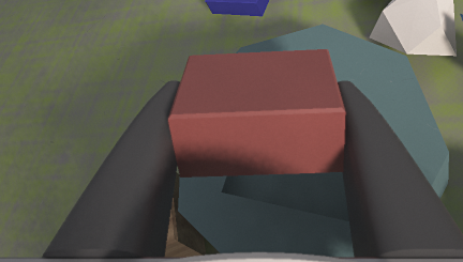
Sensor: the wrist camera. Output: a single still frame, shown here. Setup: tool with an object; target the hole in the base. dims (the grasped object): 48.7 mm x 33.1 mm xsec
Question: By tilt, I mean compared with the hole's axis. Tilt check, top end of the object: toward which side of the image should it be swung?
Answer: Left
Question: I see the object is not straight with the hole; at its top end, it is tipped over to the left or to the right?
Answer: It is tipped to the right.
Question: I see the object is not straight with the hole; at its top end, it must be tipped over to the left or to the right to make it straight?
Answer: It must be tipped to the left.
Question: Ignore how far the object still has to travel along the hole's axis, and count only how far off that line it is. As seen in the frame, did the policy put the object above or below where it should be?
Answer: Below
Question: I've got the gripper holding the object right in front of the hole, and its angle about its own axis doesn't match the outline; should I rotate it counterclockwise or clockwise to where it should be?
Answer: Rotate it 20.6° clockwise.
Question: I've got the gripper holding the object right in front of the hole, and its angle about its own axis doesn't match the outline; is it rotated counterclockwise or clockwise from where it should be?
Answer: It's rotated 20.6° counterclockwise from where it should be.
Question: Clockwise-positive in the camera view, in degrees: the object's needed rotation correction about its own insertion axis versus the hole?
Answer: 20.6°
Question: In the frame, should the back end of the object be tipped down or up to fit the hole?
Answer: down
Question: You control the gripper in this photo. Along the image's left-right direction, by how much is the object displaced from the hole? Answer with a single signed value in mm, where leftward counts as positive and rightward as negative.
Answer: +4.9 mm
